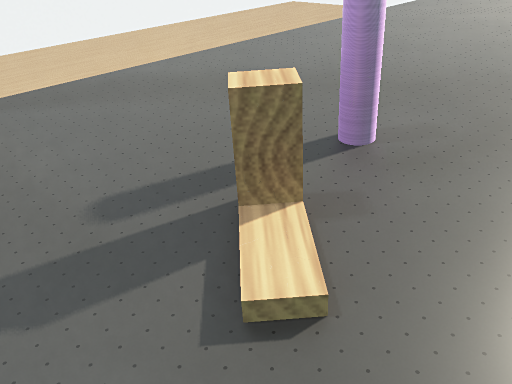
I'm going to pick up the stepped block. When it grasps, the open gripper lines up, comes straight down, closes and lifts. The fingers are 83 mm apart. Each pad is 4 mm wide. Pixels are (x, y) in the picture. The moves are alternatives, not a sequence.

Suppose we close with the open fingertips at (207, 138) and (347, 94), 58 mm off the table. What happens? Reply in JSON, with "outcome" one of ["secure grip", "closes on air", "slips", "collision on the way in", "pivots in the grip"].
{"outcome": "slips"}

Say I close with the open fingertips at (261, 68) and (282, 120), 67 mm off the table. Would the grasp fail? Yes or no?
No

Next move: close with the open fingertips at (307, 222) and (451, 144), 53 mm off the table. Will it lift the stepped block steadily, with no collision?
No

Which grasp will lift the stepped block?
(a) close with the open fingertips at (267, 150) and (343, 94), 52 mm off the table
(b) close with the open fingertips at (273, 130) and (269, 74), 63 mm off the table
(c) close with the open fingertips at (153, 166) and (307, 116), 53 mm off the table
(b)

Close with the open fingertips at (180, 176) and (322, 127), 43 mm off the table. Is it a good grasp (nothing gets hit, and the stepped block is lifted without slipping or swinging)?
No.

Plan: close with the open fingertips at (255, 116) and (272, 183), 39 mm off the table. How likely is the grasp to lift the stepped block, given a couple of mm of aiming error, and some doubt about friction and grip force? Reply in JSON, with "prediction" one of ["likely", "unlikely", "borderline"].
{"prediction": "likely"}
